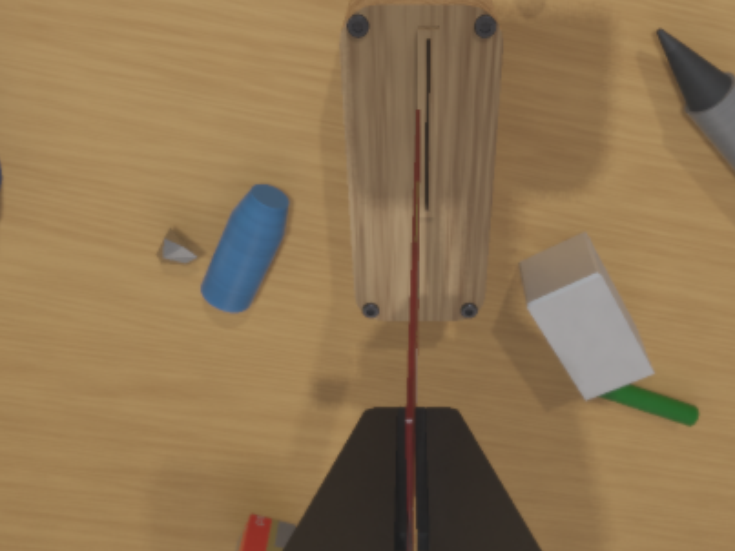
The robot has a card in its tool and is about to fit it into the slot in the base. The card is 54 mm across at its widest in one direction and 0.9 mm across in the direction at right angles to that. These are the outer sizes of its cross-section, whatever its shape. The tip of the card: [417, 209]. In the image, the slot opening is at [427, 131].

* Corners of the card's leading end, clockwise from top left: [416, 114], [420, 114], [419, 287], [416, 287]
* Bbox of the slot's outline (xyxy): [424, 43, 430, 208]
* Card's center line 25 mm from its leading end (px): [416, 275]
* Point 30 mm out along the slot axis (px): [428, 179]
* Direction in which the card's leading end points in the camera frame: [0.01, -0.66, 0.75]
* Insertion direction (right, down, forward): [0.00, -0.59, 0.81]
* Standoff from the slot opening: 45 mm
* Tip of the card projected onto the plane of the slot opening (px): [417, 131]
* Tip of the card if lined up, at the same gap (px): [429, 208]
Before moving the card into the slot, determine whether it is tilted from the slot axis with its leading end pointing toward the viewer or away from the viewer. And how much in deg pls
5° toward
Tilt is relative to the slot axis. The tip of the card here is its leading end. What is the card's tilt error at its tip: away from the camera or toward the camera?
The tip is off by 5° toward the camera.
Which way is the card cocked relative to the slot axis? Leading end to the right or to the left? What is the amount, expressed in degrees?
1° right
